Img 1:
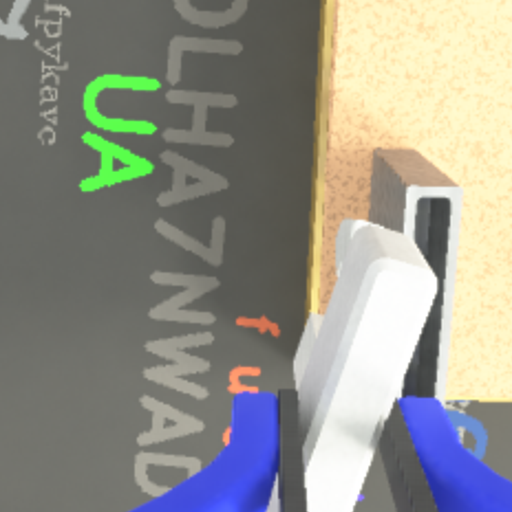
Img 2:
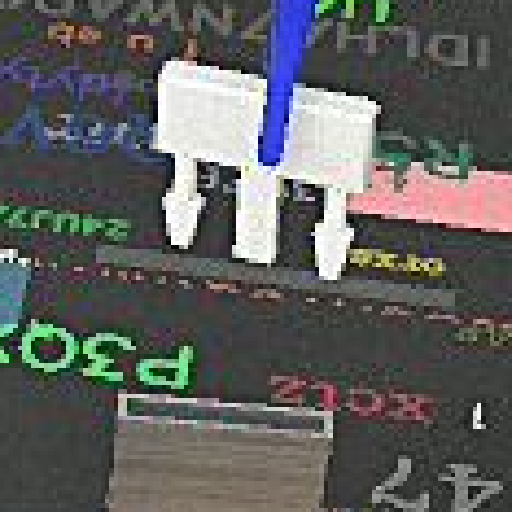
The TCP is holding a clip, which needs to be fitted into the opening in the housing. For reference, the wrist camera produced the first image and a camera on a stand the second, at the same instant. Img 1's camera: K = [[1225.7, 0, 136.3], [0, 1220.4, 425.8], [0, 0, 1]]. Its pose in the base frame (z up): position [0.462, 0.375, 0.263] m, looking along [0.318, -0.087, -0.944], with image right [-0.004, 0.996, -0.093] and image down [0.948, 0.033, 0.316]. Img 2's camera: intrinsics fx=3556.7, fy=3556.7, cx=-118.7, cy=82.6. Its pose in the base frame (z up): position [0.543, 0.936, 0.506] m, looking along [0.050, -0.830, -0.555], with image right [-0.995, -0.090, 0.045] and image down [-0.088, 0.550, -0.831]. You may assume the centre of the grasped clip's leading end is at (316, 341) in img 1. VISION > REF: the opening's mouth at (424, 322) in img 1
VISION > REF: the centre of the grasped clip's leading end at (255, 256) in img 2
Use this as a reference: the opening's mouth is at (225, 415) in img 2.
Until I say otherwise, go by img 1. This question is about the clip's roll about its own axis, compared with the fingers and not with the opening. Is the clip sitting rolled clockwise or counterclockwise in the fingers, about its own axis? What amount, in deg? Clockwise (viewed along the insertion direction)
Clockwise, 16 degrees

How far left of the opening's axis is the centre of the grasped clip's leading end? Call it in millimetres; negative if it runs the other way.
17.4

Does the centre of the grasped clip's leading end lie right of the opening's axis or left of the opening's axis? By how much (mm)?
Left, 17.4 mm

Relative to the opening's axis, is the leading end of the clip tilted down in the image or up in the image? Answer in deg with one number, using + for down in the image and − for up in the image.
-3

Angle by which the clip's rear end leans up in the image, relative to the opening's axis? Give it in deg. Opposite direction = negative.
-3

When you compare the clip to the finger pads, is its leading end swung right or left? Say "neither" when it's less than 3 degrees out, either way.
neither

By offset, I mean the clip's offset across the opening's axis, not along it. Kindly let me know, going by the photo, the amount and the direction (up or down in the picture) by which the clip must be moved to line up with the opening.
Down, 3.3 mm

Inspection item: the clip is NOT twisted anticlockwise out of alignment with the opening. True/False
True

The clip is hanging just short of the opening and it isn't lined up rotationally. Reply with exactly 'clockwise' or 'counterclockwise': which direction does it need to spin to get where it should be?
counterclockwise

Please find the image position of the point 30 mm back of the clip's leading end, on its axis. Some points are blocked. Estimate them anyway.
(332, 421)

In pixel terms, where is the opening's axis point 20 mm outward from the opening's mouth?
(443, 357)

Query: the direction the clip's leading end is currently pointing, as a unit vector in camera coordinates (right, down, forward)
[0.08, -0.36, 0.93]

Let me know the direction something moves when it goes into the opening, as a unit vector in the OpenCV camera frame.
[0.09, -0.32, 0.94]

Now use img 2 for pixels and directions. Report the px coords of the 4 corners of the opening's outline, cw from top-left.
(126, 397), (323, 416), (324, 432), (125, 414)

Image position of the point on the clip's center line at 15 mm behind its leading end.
(260, 192)

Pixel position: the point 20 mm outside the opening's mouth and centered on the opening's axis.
(235, 332)

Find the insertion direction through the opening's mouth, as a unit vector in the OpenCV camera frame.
[-0.05, 0.83, 0.56]

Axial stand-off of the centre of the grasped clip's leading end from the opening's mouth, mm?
25.4 mm

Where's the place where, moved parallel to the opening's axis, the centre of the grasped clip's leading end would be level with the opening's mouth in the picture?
(242, 360)

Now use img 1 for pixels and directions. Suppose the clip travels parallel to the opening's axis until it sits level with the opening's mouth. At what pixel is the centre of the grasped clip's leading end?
(308, 299)

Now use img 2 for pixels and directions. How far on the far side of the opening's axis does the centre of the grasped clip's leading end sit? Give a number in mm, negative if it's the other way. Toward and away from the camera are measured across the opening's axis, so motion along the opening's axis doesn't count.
17.6

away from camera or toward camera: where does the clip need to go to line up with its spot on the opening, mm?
toward camera, 17.6 mm
